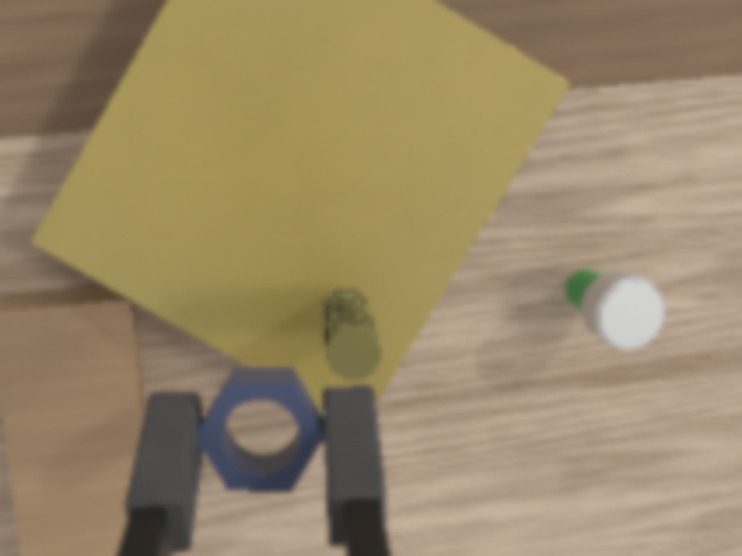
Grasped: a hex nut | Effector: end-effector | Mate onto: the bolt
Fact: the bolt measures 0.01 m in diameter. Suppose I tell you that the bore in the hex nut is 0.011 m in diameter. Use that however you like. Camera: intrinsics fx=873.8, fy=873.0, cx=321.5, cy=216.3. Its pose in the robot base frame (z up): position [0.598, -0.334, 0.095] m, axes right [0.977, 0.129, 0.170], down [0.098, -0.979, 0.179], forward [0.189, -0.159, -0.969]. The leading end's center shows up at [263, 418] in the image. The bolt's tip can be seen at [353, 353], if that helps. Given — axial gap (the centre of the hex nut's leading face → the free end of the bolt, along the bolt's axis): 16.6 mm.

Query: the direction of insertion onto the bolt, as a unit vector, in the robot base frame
[0.17, -0.07, -0.98]

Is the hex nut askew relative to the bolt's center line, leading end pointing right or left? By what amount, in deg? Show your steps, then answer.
Leading end at [263, 418]
10 mm back along its center line: [259, 441]
If it were straight, that would be at [259, 441]
The difference has a component of 0.0 px right
At about 7.12 px/mm, that's 0.0 / 7.12 = 0.0 mm
Its back end leans asin(0.0 / 10) = 0° that way
=> 0°

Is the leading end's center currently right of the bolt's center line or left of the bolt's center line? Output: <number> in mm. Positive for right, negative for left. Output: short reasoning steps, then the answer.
Leading end at [263, 418], bolt at [353, 353]
Gap along the axis ≈ 16.6 mm
Pushed straight on, it lands at [269, 387]
Its miss has a component of 84.5 px left
Scale that way ≈ 5.86 px/mm
Offset = 84.5 / 5.86 = 14.4 mm
=> -14.4

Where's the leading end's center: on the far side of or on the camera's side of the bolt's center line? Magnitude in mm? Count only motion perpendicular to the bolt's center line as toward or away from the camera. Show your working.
Leading end at [263, 418], bolt at [353, 353]
Gap along the axis ≈ 16.6 mm
Pushed straight on, it lands at [269, 387]
Its miss has a component of 34.9 px away from the camera
Scale that way ≈ 5.74 px/mm
Offset = 34.9 / 5.74 = 6.1 mm
=> Far side, 6.1 mm

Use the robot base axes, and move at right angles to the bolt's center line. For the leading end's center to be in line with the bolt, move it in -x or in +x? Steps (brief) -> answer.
Move right ≈ 14.4 mm, along [0.98, 0.12, 0.16]
Move away from the camera ≈ -6.1 mm, along [0.11, -0.99, 0.09]
x: 14.4 × 0.98 + -6.1 × 0.11 = 13.4 mm
=> +x

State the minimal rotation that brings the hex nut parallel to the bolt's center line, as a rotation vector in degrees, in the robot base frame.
[0, 0, 0]
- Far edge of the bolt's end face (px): [353, 380]
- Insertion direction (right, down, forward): [-0.01, -0.09, 1.00]
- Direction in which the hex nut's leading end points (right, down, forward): [-0.01, -0.09, 1.00]
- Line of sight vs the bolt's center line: 14°
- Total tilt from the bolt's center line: 0°
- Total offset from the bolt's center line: 15.7 mm
